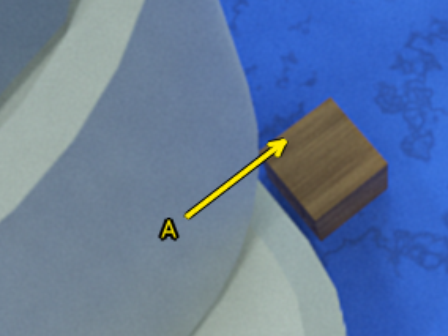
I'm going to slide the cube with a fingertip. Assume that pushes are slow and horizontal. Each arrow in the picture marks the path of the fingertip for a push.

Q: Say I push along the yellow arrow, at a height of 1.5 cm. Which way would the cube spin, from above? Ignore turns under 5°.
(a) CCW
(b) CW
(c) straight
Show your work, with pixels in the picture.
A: The push goes from [187, 216] to [283, 141].
In the picture, it goes mostly right.
The center of mass is at [325, 170]. Projected to the push's height, it's at [324, 164].
The push's line passes above the center of mass.
Pushing right, above the center of mass, turns it clockwise.
Answer: b
